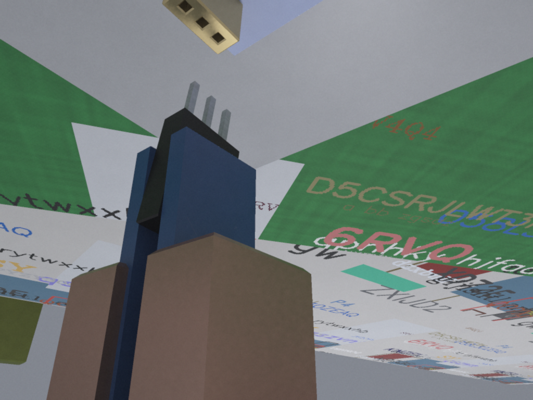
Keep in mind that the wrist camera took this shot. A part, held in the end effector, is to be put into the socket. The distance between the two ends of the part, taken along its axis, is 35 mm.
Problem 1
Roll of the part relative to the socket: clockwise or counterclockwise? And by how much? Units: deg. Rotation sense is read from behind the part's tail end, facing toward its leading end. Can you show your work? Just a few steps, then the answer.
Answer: Across its leading end, its midline runs from (192, 82) to (228, 114)
Matched to the socket, that would run from (192, 82) to (228, 114)
So it's rolled about 0°
So: 0 deg
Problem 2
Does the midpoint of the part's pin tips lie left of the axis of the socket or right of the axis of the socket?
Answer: Right
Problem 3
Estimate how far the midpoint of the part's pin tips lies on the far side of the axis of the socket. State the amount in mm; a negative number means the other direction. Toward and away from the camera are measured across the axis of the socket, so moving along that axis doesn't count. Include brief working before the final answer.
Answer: Leading end at (211, 98), socket at (202, 23)
Gap along the axis ≈ 14.3 mm
Pushed straight in, it lands at (217, 53)
Its miss has a component of 26.3 px away from the camera
Scale that way ≈ 3.42 px/mm
Offset = 26.3 / 3.42 = 7.7 mm
So: 7.7
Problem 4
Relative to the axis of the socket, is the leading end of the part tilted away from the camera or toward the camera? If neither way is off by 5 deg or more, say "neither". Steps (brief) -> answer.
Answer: If it were straight, the part would be seen about 49° from end-on
It's seen about 46° from end-on
Its tail end leans 49 - 46 = 3° toward the camera, so its leading end points away from the camera
So: neither
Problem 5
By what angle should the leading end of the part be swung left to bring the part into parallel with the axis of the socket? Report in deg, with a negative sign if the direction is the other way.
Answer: 3
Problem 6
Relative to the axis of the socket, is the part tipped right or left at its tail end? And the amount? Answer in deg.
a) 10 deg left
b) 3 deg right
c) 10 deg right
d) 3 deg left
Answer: d
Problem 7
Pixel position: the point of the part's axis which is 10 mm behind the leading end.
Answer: (204, 132)
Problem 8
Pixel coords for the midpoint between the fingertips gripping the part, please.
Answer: (198, 160)
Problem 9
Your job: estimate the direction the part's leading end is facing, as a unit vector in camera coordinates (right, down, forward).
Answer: [0.08, -0.85, 0.52]
